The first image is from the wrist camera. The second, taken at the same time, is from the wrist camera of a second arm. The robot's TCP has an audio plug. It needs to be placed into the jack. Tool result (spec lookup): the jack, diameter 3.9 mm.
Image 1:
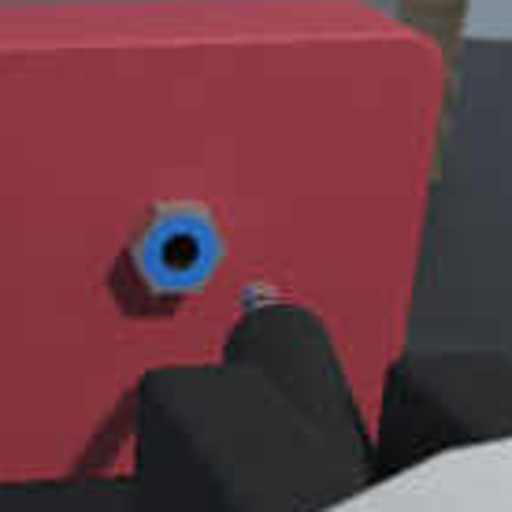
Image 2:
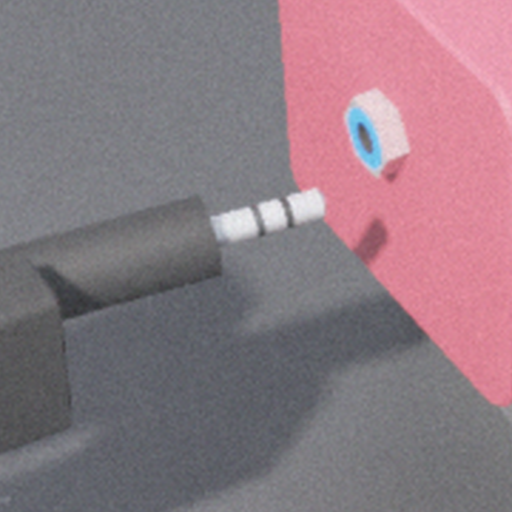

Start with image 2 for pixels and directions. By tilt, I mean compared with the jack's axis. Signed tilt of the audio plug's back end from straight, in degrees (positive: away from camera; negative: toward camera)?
+7.8°
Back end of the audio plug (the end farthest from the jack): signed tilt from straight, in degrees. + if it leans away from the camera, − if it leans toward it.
7.8°
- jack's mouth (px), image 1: (180, 252)
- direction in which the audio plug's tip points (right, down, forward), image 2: [0.92, -0.31, 0.25]
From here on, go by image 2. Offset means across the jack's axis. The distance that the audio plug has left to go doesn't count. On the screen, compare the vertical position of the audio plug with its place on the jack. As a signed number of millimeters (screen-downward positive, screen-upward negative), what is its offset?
+5 mm
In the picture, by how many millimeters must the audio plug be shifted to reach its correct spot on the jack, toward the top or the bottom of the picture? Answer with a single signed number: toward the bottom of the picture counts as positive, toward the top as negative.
-5 mm
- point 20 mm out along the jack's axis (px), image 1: (234, 322)
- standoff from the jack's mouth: 9 mm
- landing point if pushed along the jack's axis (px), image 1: (232, 267)
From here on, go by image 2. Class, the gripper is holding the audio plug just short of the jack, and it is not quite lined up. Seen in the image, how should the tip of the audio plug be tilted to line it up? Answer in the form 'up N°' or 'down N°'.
up 5.7°
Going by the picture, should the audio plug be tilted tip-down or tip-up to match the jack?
tip-up
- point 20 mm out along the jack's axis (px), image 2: (214, 196)
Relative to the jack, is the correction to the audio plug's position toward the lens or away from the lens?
Away from the lens
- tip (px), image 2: (323, 202)
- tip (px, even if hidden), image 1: (257, 297)
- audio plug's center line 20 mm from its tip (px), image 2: (157, 249)
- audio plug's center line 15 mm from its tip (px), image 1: (277, 358)
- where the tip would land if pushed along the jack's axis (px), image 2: (390, 176)
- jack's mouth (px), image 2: (365, 138)
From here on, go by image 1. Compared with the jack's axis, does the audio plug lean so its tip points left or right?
right
